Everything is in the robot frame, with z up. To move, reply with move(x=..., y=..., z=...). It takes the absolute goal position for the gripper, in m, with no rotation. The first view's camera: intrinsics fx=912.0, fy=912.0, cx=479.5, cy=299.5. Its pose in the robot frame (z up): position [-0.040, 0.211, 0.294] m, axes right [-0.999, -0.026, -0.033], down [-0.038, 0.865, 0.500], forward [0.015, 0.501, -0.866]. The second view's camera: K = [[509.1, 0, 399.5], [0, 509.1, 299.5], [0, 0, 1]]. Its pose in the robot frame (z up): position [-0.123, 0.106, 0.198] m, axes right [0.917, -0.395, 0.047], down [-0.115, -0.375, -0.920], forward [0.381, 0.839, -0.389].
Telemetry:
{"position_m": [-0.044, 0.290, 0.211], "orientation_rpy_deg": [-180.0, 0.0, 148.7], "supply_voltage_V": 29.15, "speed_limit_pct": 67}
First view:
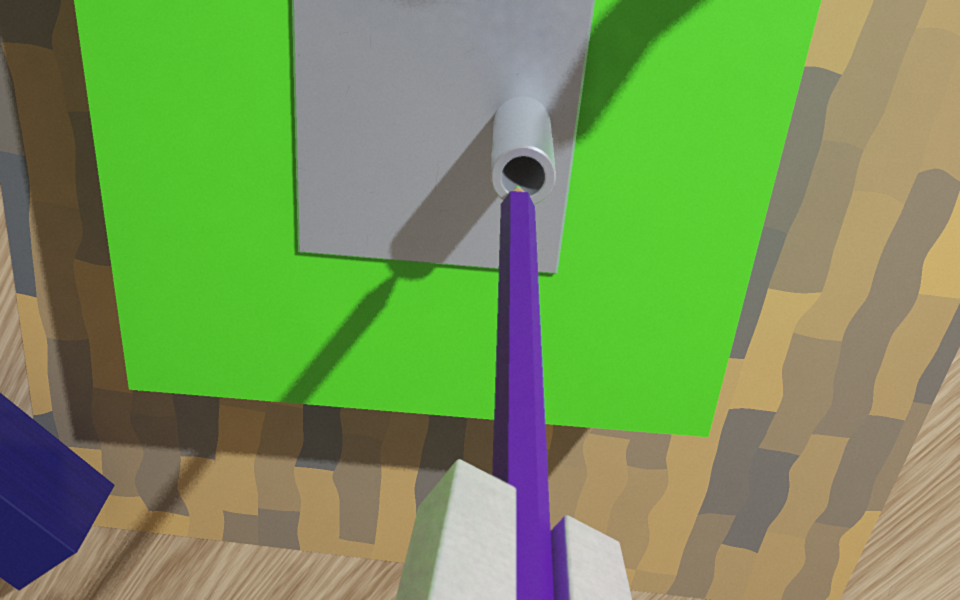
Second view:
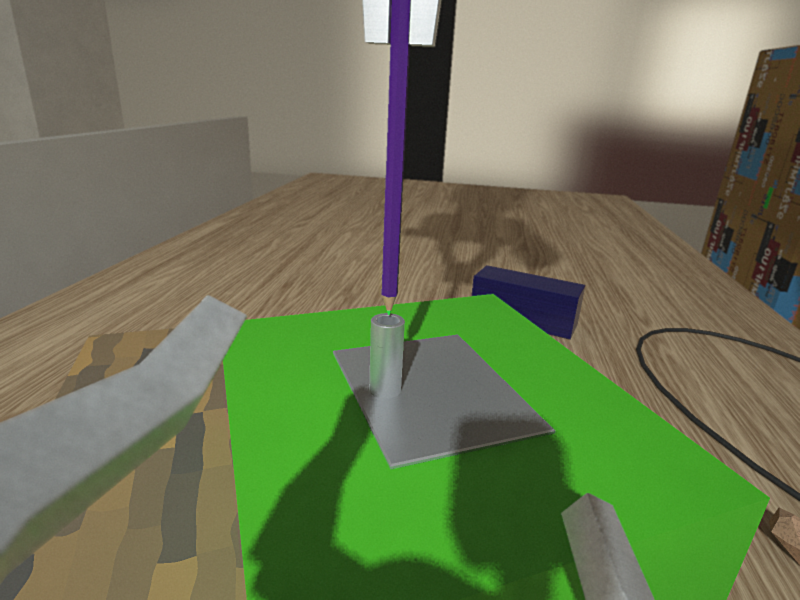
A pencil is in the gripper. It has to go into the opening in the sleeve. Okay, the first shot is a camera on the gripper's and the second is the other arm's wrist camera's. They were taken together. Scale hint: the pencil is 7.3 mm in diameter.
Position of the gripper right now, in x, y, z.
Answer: [-0.044, 0.290, 0.211]
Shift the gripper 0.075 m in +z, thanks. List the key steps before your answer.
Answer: Now at [-0.044, 0.290, 0.211]
Move by [0.000, 0.000, 0.075]
x: -0.044 + 0.000 = -0.044
y: 0.290 + 0.000 = 0.290
z: 0.211 + 0.075 = 0.286
So: move(x=-0.044, y=0.290, z=0.286)
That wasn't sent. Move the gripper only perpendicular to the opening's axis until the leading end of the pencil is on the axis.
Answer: move(x=-0.045, y=0.288, z=0.211)
